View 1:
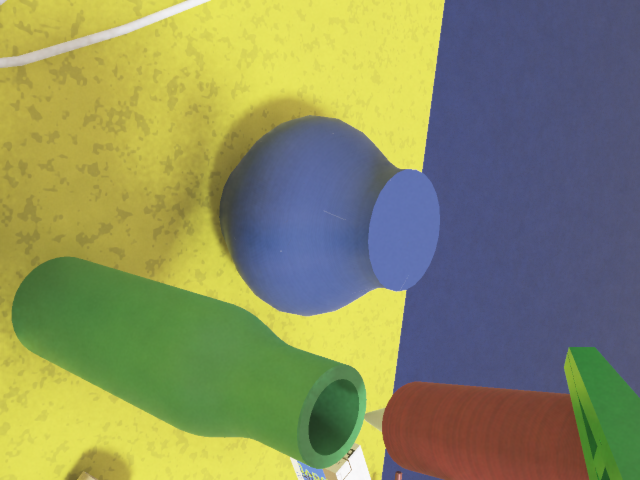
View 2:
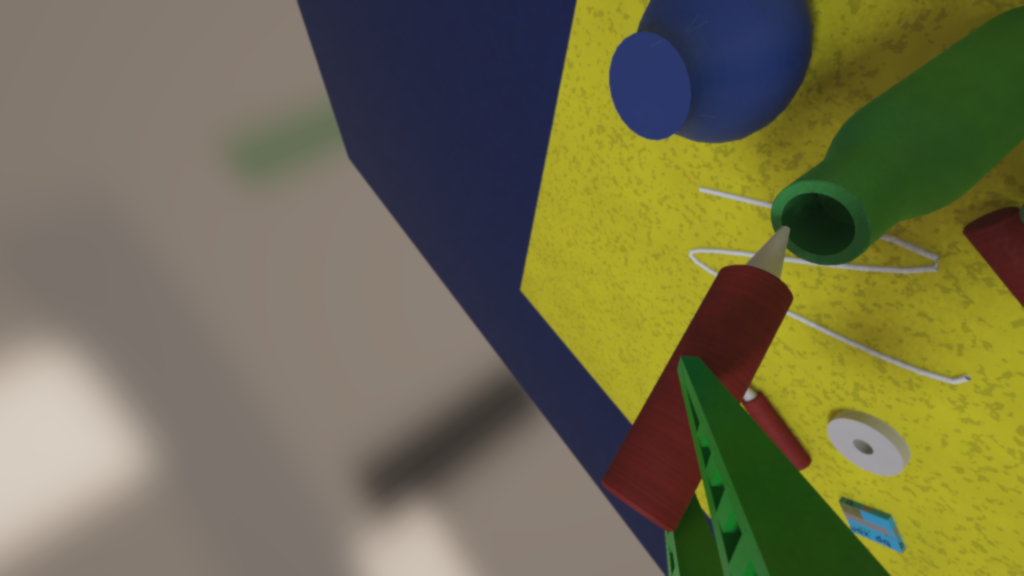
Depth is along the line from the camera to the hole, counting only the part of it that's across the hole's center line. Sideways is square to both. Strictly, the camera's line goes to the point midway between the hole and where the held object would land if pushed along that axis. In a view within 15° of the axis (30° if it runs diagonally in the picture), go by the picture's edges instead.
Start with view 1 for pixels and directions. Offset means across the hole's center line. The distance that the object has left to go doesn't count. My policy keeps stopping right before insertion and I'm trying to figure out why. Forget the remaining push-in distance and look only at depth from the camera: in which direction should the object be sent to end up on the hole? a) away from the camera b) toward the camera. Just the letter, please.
b
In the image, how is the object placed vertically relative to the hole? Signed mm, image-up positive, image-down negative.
+2.9 mm
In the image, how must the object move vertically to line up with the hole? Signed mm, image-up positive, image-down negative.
-2.9 mm
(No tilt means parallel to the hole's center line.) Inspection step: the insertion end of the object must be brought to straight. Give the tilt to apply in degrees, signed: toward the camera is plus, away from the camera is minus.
23°
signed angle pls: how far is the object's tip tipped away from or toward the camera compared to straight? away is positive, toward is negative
+23°
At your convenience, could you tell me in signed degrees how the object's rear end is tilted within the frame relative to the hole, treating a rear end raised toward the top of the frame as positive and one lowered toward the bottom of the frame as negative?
+6°
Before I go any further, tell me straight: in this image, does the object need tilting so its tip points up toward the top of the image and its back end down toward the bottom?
Yes
